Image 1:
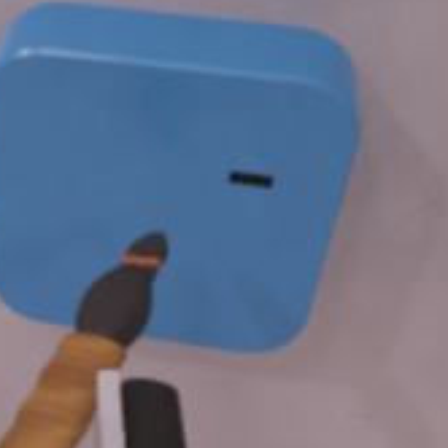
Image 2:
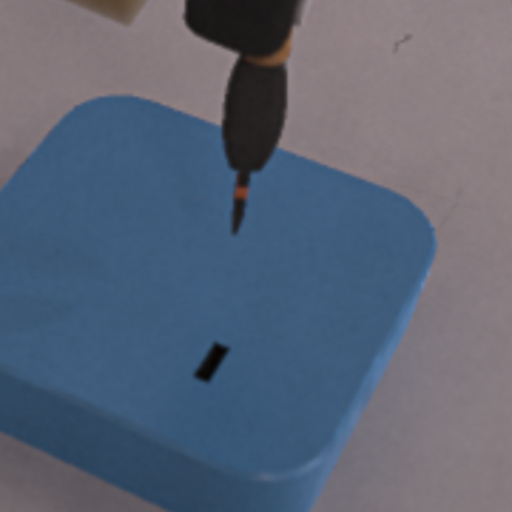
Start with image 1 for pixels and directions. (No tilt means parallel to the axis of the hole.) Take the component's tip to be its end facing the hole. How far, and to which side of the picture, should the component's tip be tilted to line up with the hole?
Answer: 15.5° to the left
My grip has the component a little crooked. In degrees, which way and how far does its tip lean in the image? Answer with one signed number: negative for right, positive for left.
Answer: -15.5°
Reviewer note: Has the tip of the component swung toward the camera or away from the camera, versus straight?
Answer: The tip has swung 5.5° toward the camera.
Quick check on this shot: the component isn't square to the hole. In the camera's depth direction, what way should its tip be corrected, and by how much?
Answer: Away from the camera, 5.5°
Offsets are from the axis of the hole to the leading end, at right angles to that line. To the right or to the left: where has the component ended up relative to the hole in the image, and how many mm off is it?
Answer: To the left, 12 mm
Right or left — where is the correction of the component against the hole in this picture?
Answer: Right
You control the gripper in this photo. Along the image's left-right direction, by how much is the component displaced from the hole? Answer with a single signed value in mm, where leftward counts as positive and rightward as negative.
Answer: +12 mm
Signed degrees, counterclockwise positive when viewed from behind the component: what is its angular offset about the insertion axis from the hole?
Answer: +20.8
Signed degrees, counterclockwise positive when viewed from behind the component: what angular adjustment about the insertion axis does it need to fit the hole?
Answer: -20.8
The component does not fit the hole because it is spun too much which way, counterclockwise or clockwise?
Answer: counterclockwise
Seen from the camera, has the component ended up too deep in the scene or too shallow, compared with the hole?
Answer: Too deep
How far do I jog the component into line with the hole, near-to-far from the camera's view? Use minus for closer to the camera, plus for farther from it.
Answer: -3 mm
